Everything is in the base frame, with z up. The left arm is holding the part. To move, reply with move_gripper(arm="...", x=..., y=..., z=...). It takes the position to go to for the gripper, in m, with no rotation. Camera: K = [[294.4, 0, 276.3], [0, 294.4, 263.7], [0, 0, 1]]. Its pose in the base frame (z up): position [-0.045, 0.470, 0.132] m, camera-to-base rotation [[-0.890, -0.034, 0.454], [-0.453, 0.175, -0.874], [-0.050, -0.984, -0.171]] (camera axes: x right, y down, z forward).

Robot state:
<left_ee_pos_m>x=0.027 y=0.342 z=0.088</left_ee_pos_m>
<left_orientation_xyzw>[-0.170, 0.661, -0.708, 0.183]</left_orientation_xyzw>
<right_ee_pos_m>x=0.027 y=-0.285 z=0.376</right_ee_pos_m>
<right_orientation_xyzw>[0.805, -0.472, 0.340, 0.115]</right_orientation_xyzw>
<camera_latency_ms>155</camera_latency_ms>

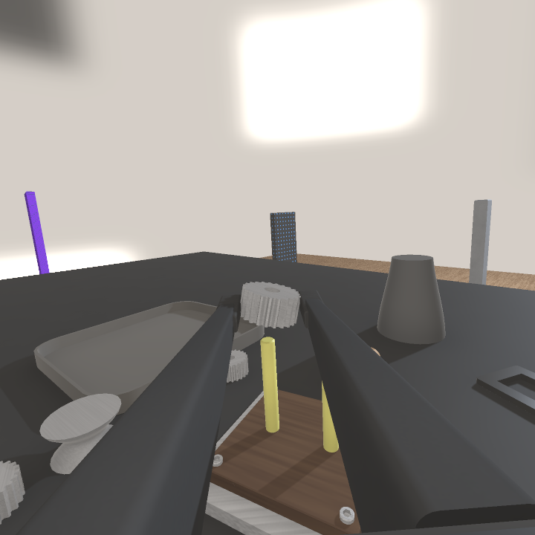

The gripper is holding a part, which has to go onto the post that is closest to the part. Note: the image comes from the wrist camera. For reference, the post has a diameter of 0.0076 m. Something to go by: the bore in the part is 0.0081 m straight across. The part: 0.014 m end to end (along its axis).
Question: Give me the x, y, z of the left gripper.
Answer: x=0.027 y=0.342 z=0.088
